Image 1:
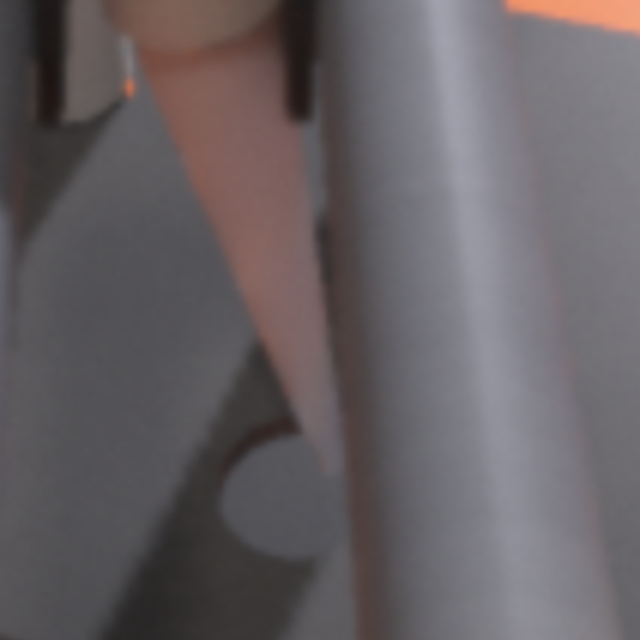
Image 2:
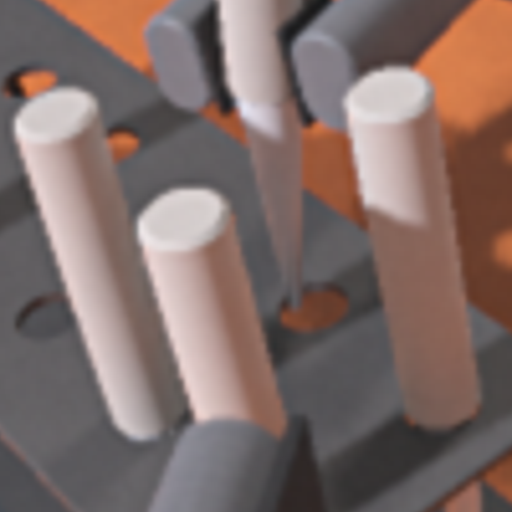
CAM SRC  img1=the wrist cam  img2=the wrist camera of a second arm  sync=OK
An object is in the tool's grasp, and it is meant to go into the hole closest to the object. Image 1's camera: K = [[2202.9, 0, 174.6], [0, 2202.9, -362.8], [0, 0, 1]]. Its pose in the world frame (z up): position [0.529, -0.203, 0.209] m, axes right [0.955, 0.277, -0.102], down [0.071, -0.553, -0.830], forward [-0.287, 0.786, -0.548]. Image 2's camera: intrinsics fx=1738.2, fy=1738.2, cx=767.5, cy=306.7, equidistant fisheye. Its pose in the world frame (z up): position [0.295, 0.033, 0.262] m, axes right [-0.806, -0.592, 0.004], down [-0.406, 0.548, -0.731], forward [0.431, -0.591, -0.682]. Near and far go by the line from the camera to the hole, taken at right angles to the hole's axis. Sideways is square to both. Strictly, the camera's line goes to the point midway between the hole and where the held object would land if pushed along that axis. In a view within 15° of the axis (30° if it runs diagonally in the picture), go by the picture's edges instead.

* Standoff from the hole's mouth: 0 mm
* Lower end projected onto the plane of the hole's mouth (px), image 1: (332, 465)

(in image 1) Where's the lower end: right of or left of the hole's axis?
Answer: Right

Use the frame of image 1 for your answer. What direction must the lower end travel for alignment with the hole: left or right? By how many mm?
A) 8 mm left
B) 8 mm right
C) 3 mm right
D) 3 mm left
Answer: D
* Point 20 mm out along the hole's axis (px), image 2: (294, 220)
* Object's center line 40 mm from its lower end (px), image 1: (232, 112)
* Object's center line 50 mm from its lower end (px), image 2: (270, 90)
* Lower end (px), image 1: (332, 463)
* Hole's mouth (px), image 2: (313, 305)
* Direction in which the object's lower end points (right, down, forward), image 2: [-0.11, 0.69, 0.72]

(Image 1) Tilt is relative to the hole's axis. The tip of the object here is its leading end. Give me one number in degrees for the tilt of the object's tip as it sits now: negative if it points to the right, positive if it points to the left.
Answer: -7°

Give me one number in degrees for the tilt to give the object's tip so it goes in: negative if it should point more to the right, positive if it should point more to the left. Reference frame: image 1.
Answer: +7°
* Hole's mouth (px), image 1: (297, 484)
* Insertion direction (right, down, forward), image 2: [0.00, 0.73, 0.68]
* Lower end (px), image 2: (295, 306)
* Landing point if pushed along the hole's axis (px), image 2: (295, 307)
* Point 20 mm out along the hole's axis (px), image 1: (278, 320)

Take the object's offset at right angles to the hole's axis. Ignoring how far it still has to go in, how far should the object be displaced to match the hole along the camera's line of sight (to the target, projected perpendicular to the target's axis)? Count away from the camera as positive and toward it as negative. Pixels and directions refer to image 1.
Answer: -1 mm

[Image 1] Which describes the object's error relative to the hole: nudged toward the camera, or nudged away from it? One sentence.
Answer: It's nudged away from the camera.

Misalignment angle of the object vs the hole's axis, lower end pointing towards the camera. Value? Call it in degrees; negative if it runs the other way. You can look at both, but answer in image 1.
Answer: 1
